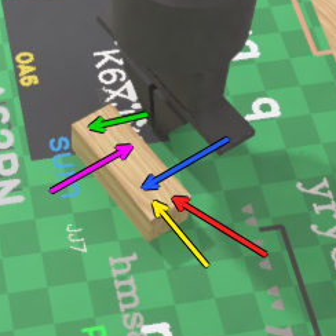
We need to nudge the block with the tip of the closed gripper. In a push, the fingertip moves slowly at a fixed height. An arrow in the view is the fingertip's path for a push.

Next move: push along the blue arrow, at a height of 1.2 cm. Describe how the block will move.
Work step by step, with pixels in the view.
The push goes from [227, 139] to [144, 187].
In the view, it goes mostly left.
The center of mass is at [129, 171].
The push's line passes below the center of mass.
Pushing left, below the center of mass, turns it clockwise.
Answer: It slides, and turns clockwise by about 15° (seen from above).
